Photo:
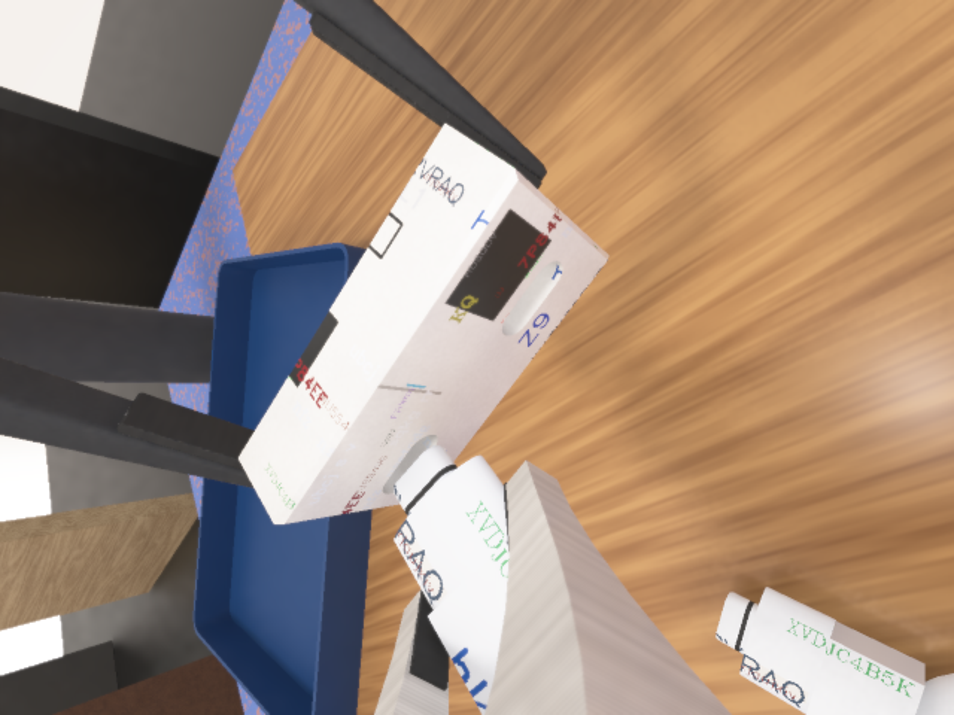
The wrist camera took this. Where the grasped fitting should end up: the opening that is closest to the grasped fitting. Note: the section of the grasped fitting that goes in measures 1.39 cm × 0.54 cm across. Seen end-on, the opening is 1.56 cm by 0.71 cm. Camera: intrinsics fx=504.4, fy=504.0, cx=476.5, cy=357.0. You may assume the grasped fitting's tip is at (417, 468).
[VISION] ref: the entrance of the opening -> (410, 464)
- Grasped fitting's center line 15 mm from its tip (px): (459, 533)
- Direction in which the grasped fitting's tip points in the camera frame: [-0.56, -0.68, 0.48]
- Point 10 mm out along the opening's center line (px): (440, 504)
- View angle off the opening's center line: 64 deg
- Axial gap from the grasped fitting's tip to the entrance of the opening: 0.8 mm
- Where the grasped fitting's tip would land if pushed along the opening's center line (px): (415, 465)
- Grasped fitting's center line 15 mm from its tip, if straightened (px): (464, 528)
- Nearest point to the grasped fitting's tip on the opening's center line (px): (412, 467)
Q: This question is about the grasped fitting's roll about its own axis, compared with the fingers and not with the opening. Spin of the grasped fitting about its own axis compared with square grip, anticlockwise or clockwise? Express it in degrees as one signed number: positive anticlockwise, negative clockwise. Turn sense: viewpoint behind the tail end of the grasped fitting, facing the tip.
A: 0
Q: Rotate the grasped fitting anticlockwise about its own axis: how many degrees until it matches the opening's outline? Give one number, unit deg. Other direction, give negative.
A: 0
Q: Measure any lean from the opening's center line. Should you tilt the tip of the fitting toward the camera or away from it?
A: away
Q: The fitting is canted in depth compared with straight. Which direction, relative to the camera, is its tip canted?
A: Toward the camera
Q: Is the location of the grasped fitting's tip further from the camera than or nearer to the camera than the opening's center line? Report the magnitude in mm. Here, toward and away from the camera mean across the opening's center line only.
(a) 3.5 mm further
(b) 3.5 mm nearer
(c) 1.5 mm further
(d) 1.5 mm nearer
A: c
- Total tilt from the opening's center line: 5 deg
